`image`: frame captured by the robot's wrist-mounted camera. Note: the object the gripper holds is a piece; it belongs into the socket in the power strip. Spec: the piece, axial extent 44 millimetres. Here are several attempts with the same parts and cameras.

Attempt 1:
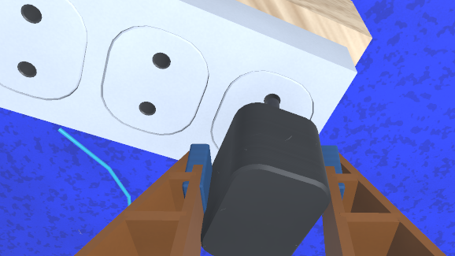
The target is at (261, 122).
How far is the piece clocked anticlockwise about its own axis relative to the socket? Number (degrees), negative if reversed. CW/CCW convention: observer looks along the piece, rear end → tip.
0
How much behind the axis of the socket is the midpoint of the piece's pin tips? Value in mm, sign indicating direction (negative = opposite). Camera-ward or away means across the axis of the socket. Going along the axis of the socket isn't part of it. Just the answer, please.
0
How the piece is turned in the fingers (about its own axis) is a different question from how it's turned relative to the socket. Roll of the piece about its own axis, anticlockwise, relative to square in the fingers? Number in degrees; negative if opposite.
-22
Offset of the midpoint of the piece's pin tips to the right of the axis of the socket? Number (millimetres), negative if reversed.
0
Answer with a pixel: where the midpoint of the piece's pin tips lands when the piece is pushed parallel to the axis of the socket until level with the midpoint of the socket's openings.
(261, 121)
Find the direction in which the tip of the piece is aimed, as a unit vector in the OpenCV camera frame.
[-0.03, -0.61, 0.79]

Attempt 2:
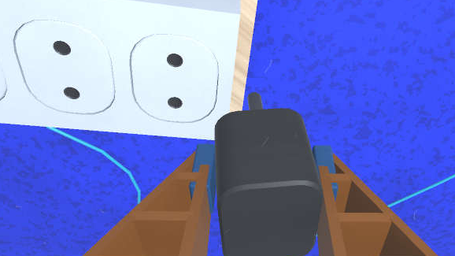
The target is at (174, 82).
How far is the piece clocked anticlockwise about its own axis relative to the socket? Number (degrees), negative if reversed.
+8
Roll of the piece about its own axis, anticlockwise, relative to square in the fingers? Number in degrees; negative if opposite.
0
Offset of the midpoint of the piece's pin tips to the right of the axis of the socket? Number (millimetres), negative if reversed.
+29
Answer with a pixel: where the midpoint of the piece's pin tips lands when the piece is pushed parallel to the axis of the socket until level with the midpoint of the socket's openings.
(253, 85)
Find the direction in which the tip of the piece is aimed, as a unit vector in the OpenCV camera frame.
[-0.13, -0.69, 0.71]

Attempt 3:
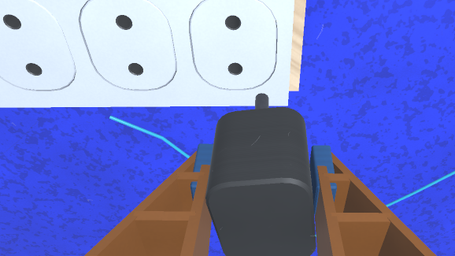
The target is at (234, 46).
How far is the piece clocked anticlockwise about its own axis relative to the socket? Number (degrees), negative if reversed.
+7
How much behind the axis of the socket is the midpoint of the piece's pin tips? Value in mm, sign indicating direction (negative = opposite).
+13
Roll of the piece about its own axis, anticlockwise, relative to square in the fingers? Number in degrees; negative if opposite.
+7
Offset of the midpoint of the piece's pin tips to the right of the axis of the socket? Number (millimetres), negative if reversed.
+11
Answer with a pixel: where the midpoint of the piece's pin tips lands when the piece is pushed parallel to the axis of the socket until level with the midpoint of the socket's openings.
(263, 76)
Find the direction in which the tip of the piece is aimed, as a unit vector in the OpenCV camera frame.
[-0.01, -0.68, 0.74]

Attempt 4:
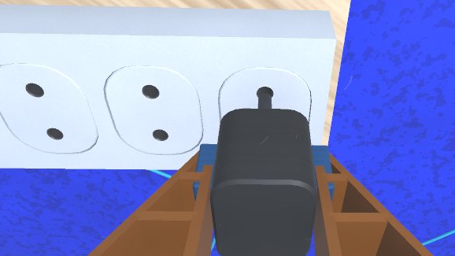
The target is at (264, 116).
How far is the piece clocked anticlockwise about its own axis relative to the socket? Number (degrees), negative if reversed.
0
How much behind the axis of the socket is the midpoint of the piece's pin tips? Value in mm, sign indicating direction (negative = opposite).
0
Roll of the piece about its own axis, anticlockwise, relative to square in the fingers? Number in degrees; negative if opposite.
0
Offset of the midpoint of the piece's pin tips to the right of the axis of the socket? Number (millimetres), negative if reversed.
0
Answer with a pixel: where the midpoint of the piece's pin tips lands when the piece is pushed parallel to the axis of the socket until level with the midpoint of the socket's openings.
(264, 116)
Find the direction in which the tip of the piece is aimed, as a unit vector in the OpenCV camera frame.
[-0.01, -0.68, 0.74]

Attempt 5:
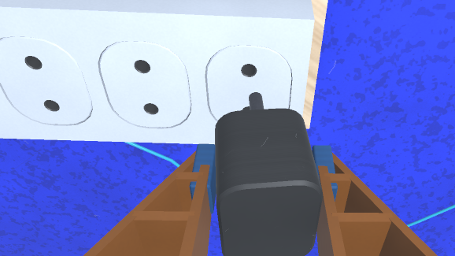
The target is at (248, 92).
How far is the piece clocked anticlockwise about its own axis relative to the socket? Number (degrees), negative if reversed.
+1
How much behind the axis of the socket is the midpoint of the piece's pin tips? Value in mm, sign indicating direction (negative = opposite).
-1
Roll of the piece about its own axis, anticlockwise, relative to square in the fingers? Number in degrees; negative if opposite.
0
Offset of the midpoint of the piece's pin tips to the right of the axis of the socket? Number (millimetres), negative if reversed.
+3
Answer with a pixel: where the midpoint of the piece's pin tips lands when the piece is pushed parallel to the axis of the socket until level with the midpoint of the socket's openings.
(256, 90)
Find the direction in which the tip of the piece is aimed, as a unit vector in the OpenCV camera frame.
[-0.12, -0.69, 0.71]

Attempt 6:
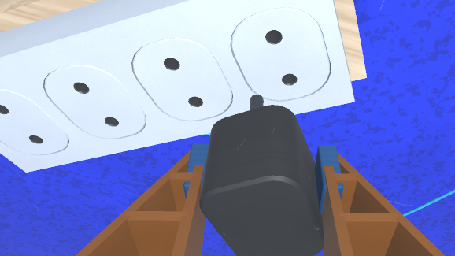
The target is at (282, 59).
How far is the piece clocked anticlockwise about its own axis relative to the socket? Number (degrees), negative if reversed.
+2
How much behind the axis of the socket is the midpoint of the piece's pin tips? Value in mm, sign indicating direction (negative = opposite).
+12
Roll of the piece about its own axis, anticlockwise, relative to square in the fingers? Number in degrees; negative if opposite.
+21
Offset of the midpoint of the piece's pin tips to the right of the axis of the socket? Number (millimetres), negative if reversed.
-5
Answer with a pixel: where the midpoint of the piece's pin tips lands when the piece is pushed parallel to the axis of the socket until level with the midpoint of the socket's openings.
(267, 86)
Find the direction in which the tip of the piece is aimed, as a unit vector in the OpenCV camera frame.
[-0.01, -0.68, 0.74]

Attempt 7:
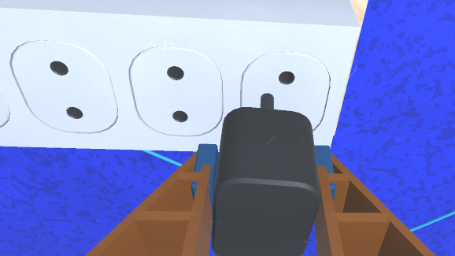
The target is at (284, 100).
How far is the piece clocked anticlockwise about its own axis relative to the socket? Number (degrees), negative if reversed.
-3
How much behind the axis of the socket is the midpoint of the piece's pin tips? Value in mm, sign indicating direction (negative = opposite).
0
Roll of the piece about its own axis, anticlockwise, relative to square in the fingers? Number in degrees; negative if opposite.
-6
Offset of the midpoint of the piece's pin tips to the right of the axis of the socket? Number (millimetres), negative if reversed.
-7
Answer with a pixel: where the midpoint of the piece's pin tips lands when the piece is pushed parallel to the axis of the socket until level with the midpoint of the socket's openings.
(263, 102)
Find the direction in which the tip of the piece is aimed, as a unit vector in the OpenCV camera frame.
[-0.01, -0.68, 0.74]

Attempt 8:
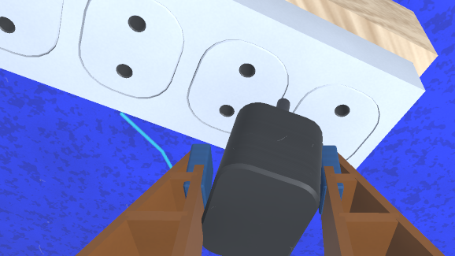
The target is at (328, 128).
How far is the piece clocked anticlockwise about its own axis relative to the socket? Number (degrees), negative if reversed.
+8
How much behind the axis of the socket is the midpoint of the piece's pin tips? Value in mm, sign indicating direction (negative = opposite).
-11
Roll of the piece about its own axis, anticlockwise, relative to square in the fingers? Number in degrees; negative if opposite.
-17
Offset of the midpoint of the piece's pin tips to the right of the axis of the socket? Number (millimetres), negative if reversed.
-19
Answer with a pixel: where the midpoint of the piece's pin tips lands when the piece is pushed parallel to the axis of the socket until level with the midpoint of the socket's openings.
(275, 108)
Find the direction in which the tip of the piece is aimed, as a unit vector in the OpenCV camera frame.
[0.12, -0.61, 0.79]
